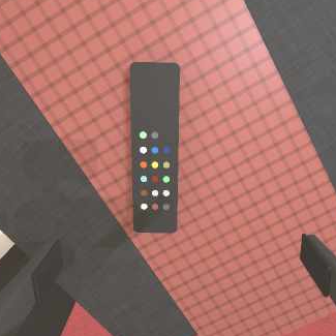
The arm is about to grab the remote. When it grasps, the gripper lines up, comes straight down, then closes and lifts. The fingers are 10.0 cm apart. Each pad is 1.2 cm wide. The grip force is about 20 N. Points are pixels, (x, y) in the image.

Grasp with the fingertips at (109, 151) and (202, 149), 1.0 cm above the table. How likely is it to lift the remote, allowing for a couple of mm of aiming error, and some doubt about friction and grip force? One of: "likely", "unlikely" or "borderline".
likely
